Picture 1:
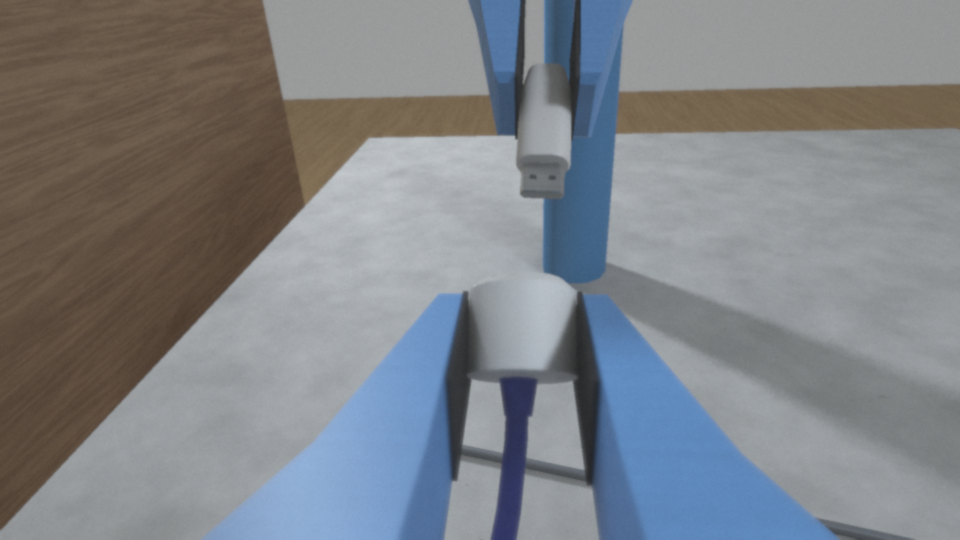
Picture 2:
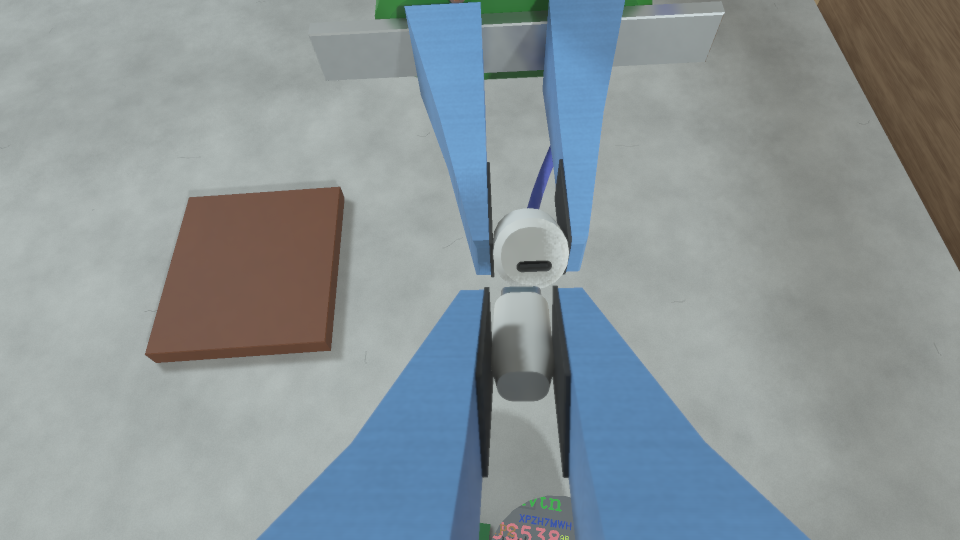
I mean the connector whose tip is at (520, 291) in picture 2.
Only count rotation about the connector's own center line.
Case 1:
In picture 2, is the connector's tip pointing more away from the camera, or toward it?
away
